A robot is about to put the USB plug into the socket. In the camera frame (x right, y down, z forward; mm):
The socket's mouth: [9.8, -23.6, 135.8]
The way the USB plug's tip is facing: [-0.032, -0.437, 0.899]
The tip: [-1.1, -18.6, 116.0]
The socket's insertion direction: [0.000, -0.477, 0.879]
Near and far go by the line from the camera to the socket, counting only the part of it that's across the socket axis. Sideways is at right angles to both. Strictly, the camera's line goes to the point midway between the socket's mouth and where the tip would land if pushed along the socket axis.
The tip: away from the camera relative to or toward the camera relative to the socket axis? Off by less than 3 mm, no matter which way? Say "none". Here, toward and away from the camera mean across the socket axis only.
toward
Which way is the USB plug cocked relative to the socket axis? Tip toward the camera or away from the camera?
away
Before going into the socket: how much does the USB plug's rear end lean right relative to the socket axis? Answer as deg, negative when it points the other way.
2
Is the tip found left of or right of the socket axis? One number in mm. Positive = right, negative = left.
-10.4
